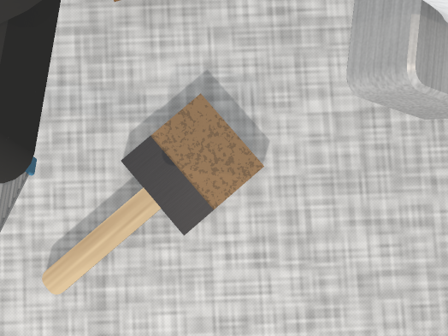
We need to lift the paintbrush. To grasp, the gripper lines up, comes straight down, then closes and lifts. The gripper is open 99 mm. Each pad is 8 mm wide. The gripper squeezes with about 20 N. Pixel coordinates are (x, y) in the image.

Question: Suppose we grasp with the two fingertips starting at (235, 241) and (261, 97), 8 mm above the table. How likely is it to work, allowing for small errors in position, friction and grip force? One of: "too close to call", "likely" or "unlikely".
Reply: unlikely
